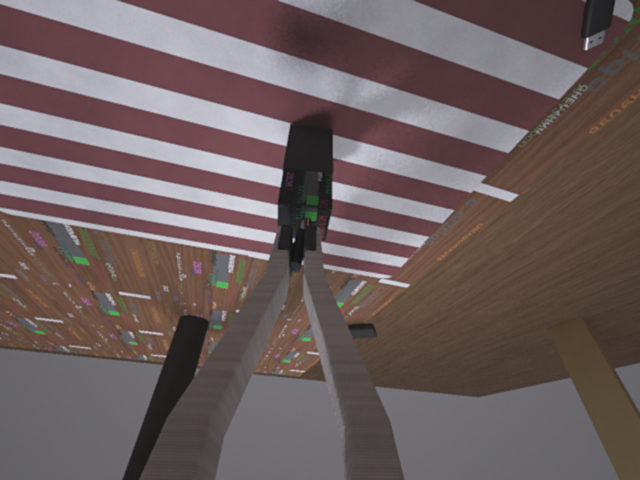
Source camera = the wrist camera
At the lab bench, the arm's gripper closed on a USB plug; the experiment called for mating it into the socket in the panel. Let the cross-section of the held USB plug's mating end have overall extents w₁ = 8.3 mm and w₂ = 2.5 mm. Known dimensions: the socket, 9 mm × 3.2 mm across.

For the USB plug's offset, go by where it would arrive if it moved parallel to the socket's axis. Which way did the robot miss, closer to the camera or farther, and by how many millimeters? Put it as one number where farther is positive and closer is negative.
-2.3 mm
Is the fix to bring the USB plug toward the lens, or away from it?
Away from the lens, 2.3 mm.
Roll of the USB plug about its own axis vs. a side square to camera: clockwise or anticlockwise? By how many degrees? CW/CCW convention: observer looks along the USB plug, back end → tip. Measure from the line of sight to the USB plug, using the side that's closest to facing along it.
anticlockwise, 8 degrees
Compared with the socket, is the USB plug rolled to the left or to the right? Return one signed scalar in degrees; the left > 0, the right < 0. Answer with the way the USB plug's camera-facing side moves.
5
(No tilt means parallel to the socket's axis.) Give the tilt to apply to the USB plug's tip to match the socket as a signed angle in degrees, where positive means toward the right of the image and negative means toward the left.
-5°
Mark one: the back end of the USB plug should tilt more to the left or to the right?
right
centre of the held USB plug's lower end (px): [303, 224]
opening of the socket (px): [308, 223]
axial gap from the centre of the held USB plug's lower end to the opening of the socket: 3.5 mm
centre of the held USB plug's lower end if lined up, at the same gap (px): [307, 227]
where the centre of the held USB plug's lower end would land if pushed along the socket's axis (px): [304, 219]
